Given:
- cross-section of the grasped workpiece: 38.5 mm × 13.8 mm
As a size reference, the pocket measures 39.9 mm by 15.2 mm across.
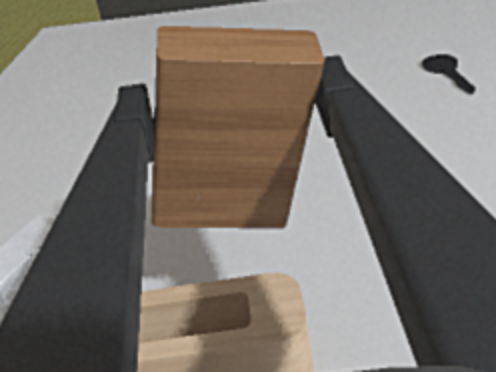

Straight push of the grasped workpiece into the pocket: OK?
Not yet. Swing the grasped workpiece's back end 12° to the left and 15° further from the camera, pivoting on its lower end. Shift the grasped workpiece 16.6 mm to the left. Then slide it straight in.
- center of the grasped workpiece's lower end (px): (218, 209)
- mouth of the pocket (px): (186, 317)
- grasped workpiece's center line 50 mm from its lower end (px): (236, 70)
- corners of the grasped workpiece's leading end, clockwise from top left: (151, 190), (281, 192), (288, 229), (150, 227)
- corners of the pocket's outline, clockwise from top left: (125, 308), (247, 291), (251, 327), (121, 345)
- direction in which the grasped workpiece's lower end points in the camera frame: [-0.06, 0.78, 0.62]
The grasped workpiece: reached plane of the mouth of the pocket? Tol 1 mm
no
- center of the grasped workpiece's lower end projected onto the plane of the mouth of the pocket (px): (238, 305)
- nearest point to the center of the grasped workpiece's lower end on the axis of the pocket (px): (161, 222)
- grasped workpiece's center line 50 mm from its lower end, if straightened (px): (185, 51)
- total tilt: 19°
